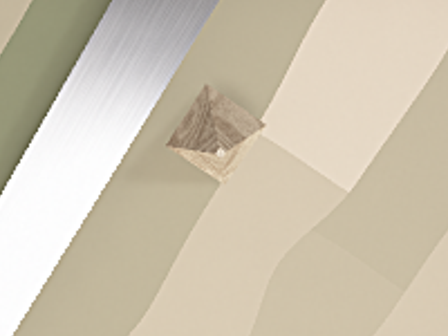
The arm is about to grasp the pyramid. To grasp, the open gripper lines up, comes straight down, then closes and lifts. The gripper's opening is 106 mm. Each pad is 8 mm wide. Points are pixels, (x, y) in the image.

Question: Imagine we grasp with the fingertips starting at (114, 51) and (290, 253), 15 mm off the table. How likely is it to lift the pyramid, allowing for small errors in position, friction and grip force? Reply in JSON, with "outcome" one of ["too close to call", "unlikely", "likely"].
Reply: {"outcome": "too close to call"}
